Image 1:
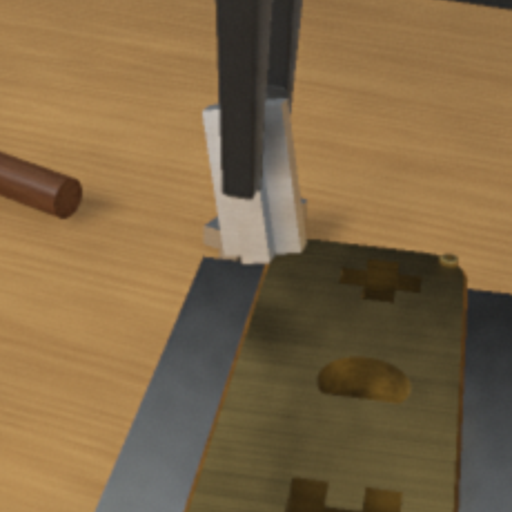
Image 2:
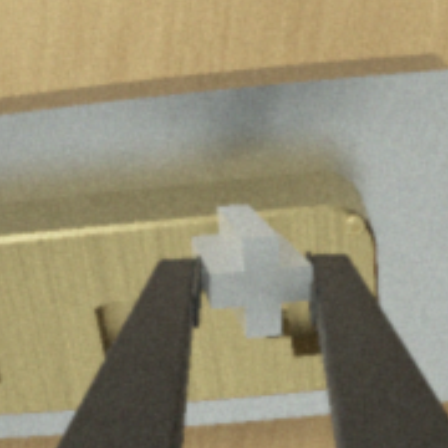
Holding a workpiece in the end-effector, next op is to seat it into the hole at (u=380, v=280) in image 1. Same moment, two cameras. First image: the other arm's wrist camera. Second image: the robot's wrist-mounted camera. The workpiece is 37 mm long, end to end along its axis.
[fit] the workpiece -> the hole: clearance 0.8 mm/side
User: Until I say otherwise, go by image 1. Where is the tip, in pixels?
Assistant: [265, 249]

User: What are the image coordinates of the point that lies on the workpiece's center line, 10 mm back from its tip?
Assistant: [260, 212]

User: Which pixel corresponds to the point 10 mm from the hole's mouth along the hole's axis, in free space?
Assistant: [383, 247]

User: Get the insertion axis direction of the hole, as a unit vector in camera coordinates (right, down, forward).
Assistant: [-0.05, 0.87, 0.48]

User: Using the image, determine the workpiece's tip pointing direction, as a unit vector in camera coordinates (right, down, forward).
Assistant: [0.13, 0.95, 0.30]

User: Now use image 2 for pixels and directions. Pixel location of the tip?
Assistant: [234, 247]

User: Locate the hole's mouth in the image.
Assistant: [305, 320]

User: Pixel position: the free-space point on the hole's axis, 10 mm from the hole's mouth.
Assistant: [308, 340]

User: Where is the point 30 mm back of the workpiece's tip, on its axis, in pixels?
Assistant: [255, 278]

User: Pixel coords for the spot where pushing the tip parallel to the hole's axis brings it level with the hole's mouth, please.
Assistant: [235, 224]

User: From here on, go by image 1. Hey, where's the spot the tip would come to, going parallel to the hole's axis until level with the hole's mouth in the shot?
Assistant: [263, 296]

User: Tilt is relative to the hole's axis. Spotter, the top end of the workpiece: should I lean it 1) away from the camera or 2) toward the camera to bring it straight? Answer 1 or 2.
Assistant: 2

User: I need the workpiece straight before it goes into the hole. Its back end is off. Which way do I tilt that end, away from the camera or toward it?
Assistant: Toward the camera.

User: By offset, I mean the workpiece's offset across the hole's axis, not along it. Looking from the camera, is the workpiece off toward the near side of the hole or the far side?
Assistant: Near side

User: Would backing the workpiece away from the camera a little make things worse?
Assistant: No

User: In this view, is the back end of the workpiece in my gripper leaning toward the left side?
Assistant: Yes

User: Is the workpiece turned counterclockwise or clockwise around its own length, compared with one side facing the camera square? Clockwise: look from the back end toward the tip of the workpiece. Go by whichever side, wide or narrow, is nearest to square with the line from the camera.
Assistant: clockwise

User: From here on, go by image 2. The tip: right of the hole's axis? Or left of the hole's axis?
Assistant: left

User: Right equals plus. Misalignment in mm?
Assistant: -16.2 mm

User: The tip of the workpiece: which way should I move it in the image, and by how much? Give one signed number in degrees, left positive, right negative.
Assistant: -9°

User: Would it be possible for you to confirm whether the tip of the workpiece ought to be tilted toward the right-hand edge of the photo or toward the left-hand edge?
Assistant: It ought to be tilted toward the right-hand edge.
